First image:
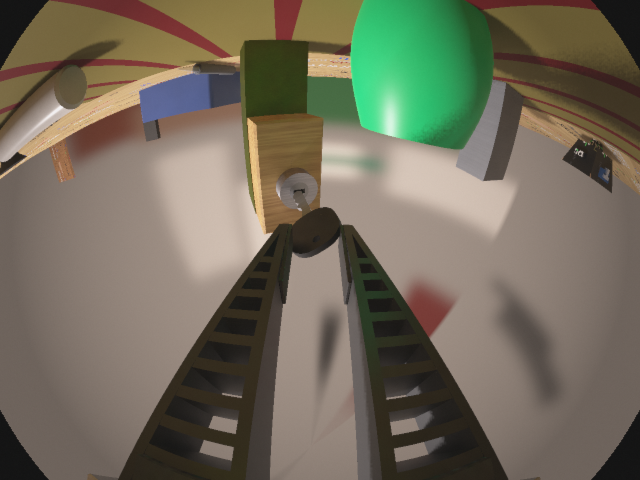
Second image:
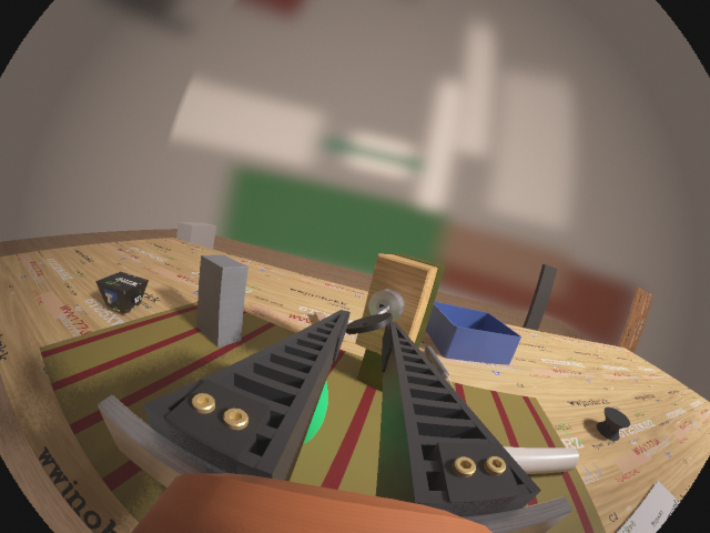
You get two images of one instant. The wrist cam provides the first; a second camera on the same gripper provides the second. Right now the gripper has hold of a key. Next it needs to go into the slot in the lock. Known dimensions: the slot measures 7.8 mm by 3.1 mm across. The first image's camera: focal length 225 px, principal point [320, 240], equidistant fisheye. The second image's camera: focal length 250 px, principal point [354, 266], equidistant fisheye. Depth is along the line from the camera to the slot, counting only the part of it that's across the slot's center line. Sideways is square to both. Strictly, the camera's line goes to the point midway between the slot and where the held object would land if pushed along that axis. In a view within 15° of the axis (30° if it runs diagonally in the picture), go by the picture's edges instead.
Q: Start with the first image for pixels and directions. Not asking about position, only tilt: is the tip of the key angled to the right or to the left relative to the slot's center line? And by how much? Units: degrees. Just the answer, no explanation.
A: Right, 6°

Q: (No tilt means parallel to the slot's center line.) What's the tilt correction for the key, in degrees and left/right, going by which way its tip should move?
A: 6° left
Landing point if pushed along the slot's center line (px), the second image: [386, 307]
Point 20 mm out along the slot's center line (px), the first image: [310, 205]

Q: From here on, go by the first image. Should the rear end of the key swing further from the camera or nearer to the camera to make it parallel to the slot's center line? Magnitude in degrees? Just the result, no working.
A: Further, 4°

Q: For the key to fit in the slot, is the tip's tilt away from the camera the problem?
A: Yes
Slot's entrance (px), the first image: [299, 191]
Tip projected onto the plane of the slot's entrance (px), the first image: [296, 193]

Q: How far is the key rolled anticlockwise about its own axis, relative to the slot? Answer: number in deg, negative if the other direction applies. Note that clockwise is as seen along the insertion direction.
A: +30

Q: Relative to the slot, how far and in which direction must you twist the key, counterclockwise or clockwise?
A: Twist it 30° clockwise.
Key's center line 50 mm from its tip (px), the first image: [316, 237]

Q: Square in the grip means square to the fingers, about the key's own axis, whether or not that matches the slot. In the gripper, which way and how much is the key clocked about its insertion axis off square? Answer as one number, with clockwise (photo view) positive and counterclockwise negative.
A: -30°

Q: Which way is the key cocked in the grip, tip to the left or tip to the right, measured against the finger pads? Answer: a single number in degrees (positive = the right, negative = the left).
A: -16
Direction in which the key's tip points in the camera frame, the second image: [0.36, -0.07, 0.93]
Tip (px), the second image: [386, 307]
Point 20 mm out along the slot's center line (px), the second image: [373, 312]
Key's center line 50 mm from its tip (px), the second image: [366, 325]
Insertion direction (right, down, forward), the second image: [0.47, -0.03, 0.88]
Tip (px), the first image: [296, 193]
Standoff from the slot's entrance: 0.3 mm
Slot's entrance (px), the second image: [384, 307]
